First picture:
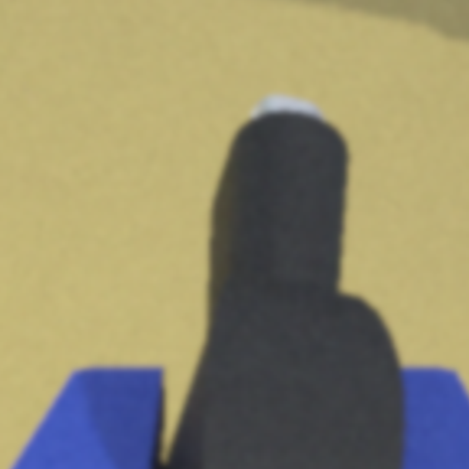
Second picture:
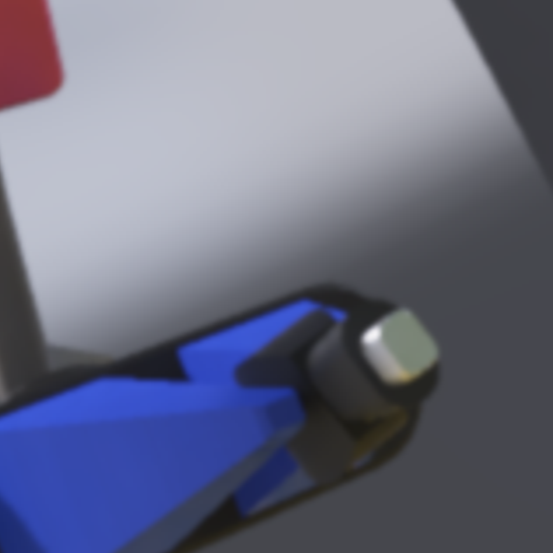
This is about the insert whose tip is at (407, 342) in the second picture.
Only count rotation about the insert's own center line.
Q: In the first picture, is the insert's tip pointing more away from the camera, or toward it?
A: away
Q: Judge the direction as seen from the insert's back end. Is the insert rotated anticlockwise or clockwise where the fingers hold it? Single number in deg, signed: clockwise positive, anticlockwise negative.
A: 15
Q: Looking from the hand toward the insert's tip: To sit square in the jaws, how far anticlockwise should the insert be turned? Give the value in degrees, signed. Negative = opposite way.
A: 15
